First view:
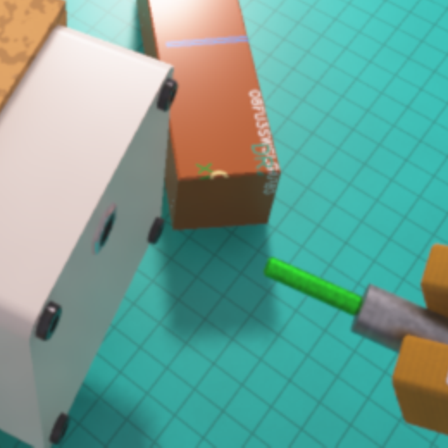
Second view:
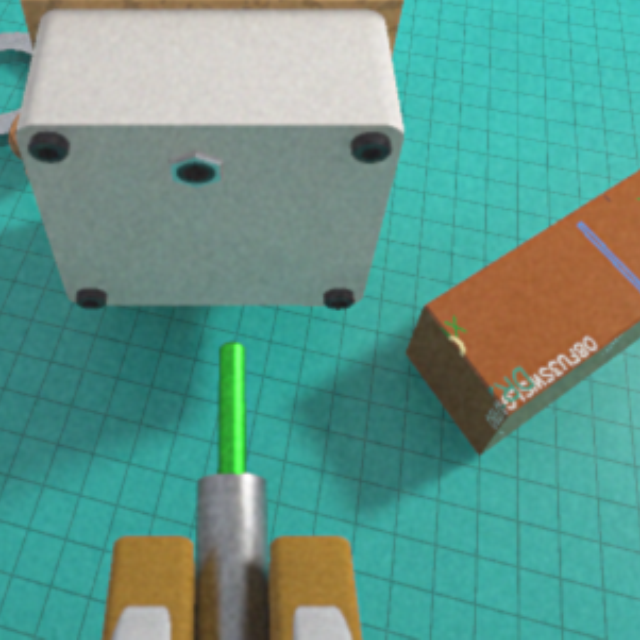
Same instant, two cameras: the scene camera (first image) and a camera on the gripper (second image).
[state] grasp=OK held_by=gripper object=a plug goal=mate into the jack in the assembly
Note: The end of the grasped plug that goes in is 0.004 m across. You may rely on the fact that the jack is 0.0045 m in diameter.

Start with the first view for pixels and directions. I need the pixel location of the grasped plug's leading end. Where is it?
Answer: [265, 264]
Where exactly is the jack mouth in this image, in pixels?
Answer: [107, 230]
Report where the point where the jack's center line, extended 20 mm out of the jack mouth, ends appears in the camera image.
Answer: [204, 271]
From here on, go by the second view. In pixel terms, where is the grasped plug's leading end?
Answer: [232, 344]
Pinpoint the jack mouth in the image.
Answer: [196, 173]
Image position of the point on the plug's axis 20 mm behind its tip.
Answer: [231, 498]
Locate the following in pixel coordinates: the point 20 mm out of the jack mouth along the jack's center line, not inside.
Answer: [192, 282]
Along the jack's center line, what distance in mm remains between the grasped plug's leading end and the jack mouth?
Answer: 30 mm
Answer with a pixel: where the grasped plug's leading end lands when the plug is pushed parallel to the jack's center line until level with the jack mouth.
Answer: [232, 173]
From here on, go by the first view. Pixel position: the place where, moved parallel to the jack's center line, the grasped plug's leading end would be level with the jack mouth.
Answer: [120, 204]
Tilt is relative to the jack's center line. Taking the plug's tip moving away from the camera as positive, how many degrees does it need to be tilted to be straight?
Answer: 3°
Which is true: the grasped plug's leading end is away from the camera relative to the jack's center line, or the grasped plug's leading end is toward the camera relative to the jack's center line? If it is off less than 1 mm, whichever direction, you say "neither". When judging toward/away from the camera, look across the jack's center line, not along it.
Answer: Away
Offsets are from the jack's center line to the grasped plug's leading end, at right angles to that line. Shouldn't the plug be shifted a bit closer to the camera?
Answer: Yes
